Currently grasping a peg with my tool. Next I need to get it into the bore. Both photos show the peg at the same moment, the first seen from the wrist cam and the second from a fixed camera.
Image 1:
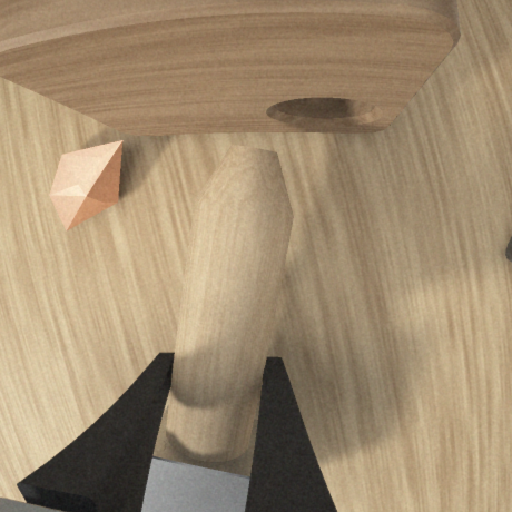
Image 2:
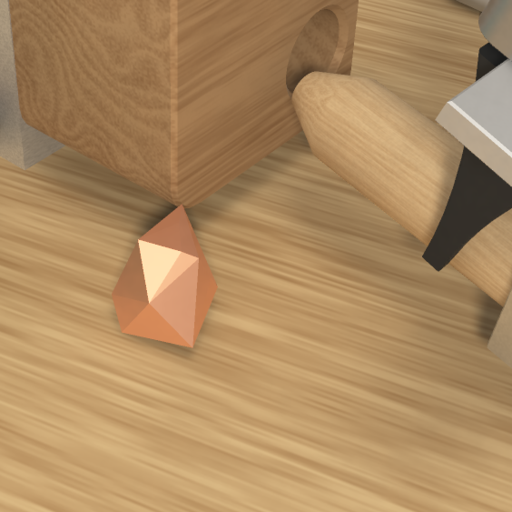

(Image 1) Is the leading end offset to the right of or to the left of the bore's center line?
Left
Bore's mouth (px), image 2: (317, 55)
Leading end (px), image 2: (307, 89)
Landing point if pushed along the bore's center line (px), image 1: (254, 112)
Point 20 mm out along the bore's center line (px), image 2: (374, 79)
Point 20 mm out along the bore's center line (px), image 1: (324, 188)
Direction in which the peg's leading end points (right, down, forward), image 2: [-0.62, -0.59, 0.52]
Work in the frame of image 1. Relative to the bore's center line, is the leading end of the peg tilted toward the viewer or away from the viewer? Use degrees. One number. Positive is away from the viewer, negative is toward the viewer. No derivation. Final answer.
-7
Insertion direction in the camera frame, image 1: [0.01, -0.99, -0.14]
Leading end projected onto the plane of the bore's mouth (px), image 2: (280, 77)
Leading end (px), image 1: (254, 148)
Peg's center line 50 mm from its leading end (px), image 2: (438, 189)
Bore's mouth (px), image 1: (324, 113)
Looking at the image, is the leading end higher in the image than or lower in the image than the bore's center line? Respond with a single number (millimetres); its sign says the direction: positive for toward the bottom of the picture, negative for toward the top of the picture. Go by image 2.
10
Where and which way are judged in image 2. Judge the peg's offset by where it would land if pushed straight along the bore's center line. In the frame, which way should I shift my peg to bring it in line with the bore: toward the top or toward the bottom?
top
